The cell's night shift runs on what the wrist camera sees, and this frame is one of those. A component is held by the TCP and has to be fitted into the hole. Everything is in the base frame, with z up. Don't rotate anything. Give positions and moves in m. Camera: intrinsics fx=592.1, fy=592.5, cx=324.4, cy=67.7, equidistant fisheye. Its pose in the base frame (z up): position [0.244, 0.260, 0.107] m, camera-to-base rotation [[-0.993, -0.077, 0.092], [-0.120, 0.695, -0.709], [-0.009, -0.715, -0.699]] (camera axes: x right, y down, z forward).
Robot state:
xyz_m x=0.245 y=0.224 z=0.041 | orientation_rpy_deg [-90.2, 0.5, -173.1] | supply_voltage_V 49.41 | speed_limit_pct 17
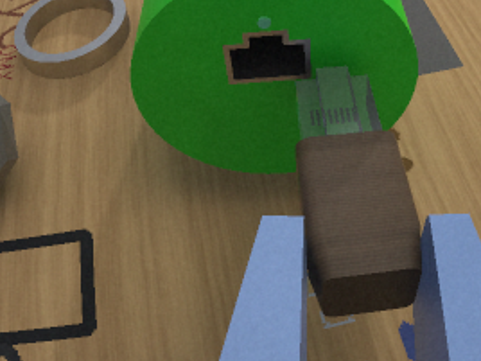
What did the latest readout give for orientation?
[-90.2, 0.5, -173.1]
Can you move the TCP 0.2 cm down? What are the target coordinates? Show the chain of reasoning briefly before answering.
Now at x=0.245 y=0.224 z=0.041
Move by x=0.000 y=0.000 z=-0.002
x: 0.245 + 0.000 = 0.245
y: 0.224 + 0.000 = 0.224
z: 0.041 - 0.002 = 0.039
So: x=0.245 y=0.224 z=0.039
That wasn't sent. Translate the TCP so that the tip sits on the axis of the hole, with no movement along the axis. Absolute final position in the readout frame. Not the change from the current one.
x=0.255 y=0.226 z=0.046
